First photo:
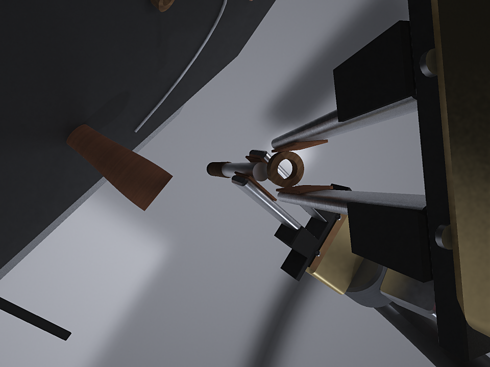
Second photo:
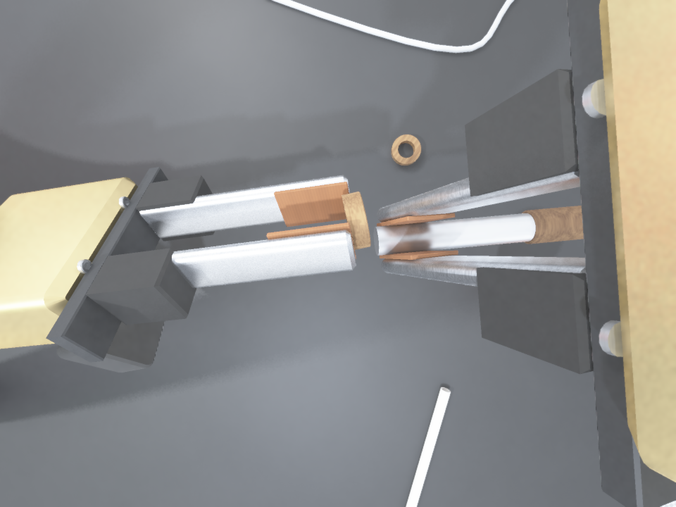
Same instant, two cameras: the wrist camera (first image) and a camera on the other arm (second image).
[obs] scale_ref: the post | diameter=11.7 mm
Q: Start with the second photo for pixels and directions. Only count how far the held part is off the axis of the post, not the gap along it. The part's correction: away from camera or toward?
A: Away from the camera.
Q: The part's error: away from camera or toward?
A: Toward the camera.
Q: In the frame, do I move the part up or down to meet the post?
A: down
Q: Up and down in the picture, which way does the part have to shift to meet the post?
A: Down
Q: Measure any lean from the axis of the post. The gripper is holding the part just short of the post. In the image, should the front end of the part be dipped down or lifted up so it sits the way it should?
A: down
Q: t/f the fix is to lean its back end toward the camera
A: true
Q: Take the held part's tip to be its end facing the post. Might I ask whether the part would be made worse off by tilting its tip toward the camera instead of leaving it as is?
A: Yes
